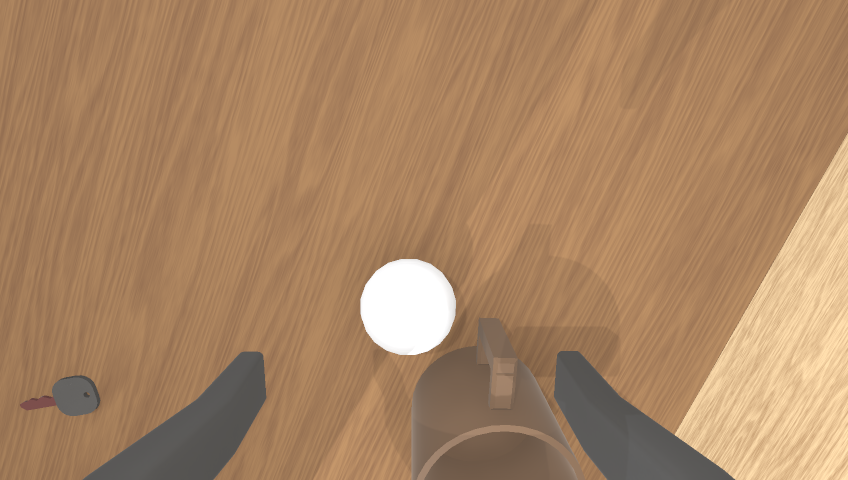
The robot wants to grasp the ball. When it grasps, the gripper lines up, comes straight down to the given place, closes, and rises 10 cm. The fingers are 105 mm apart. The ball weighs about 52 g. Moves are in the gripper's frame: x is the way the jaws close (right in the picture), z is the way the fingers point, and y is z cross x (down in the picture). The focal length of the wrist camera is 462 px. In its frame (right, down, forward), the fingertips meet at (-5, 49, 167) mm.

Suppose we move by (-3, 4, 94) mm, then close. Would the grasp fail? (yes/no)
no
